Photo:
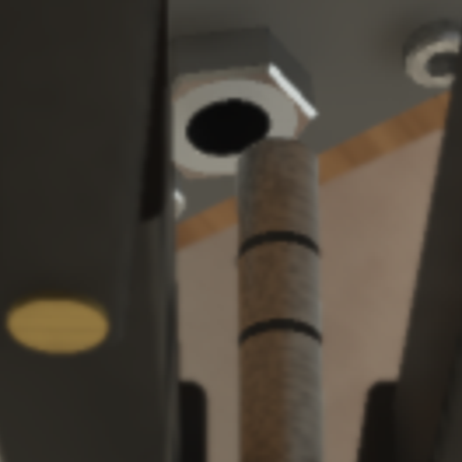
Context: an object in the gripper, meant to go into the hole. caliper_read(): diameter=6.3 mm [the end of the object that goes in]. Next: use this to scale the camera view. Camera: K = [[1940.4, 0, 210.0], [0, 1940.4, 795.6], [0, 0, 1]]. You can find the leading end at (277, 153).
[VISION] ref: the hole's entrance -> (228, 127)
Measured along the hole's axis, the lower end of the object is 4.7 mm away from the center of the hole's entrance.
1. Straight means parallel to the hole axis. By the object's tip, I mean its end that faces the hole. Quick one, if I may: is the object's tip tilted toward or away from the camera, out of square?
Toward

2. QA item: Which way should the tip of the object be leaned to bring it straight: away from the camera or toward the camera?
The tip should be leaned 2° away from the camera.

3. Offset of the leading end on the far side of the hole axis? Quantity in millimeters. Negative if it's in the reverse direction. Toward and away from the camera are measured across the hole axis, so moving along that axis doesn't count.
-2

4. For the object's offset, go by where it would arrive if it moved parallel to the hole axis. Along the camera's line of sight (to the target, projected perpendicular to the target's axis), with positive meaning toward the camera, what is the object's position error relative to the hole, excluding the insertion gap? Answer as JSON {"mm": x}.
{"mm": 2}

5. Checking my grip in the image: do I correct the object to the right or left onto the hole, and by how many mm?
Left, 4 mm

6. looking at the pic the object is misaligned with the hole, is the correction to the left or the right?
to the left

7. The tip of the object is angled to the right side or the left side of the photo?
It is angled to the right side.

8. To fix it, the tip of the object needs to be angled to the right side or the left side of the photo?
It needs to be angled to the left side.
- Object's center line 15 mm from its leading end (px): (279, 323)
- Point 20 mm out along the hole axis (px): (257, 340)
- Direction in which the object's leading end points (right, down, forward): [0.00, -0.95, 0.30]
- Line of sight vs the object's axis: 54 deg
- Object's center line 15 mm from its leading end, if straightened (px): (301, 316)
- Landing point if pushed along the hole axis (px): (270, 105)
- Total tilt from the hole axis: 7 deg
